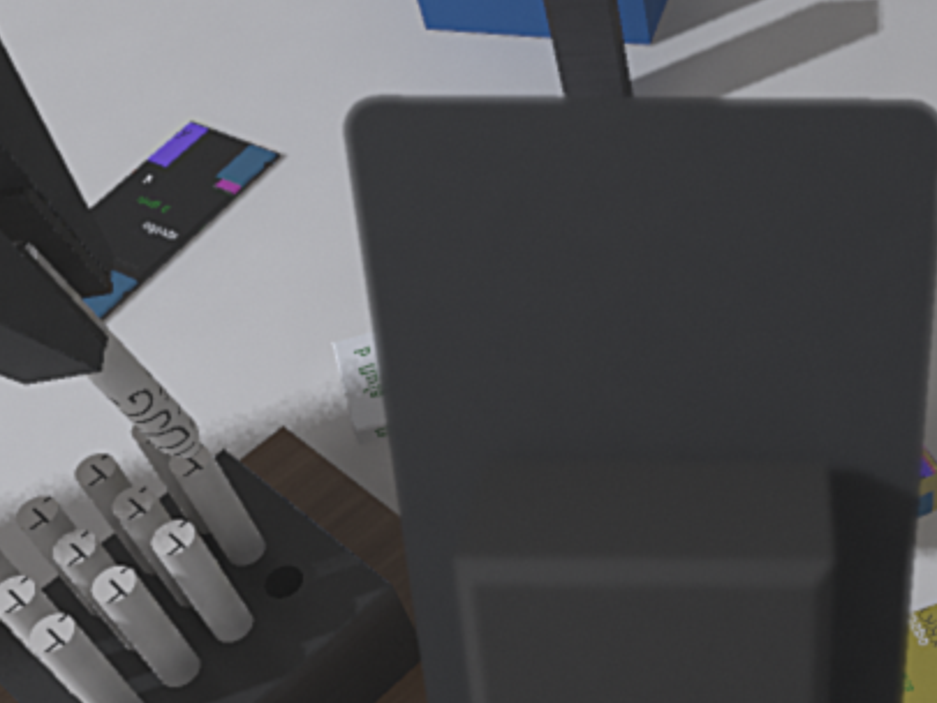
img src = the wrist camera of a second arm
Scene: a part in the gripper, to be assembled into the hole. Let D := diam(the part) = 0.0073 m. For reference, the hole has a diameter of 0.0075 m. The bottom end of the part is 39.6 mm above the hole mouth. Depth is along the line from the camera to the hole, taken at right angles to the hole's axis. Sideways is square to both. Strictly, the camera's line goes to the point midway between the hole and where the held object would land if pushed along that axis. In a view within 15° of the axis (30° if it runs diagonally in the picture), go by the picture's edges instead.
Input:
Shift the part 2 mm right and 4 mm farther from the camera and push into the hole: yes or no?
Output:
No. That move goes the wrong way. Tilt the part's top 7.5° right and 7.0° farther from the camera, pivoting on its bottom. Move the part 2 mm right and 4 mm closer to the camera. Then guide it straight in.

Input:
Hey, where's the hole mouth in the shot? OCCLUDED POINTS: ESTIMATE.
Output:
(283, 581)

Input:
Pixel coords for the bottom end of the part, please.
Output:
(188, 447)

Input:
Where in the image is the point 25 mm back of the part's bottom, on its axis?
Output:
(115, 371)

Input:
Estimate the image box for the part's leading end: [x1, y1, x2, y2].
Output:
[176, 436, 201, 458]

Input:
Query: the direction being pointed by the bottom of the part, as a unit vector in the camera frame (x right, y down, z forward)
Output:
[0.10, 0.46, 0.88]

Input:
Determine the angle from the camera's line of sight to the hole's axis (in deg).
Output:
39.2°

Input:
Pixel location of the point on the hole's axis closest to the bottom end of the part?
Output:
(206, 454)

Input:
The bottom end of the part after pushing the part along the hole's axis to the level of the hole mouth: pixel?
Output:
(267, 574)
